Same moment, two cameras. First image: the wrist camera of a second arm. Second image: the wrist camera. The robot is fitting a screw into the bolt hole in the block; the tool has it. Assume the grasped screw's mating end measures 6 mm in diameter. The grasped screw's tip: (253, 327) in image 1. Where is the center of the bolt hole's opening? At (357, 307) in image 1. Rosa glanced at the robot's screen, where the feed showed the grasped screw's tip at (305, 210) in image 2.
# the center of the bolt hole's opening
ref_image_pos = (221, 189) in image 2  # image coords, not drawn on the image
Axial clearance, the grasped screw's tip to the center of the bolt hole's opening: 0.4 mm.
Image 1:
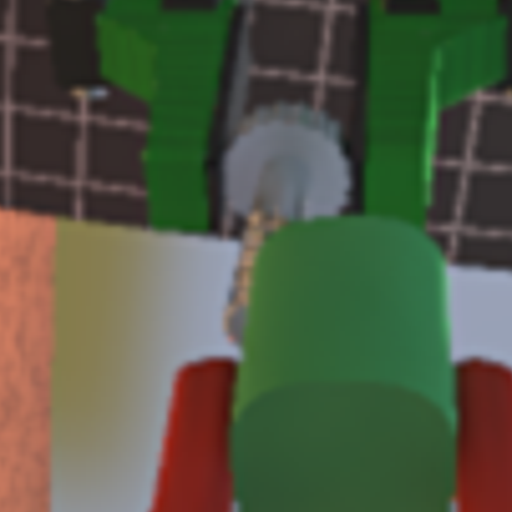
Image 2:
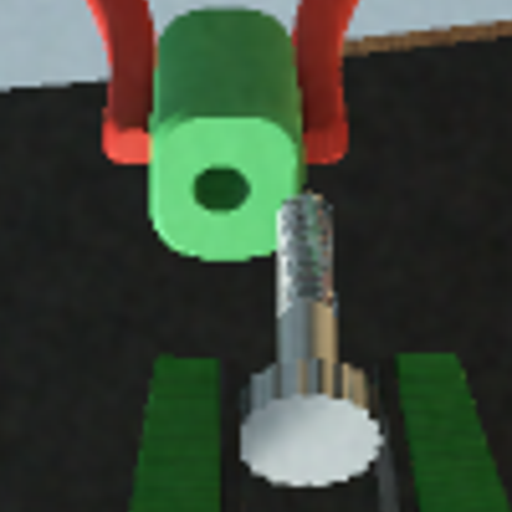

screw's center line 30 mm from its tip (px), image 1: (285, 180)
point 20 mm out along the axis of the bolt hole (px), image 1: (361, 190)
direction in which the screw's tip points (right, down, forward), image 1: [-0.04, 0.30, -0.95]
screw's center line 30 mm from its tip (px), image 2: (308, 402)
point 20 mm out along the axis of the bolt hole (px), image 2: (222, 299)
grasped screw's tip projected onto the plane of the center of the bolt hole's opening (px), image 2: (304, 208)
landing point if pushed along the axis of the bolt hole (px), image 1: (253, 330)
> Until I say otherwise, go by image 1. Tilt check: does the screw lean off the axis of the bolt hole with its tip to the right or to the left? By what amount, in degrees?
left, 2.6 deg
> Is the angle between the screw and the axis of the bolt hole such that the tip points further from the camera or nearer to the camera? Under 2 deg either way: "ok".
nearer
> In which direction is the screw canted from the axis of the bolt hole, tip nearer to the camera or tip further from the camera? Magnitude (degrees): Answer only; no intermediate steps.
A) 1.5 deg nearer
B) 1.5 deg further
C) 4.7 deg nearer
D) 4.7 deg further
C
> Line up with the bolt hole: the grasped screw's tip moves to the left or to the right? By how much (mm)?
right, 9 mm
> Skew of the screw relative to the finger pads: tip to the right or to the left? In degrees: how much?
left, 2.2 deg
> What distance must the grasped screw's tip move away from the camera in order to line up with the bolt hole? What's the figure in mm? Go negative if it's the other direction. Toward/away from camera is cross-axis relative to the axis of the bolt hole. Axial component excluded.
-4
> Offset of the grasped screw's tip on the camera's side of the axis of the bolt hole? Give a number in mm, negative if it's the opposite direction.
-4
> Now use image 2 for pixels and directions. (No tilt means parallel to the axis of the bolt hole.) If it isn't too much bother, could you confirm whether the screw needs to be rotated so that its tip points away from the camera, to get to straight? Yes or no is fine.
Yes
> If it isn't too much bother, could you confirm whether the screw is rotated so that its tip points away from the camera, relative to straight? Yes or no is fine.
No
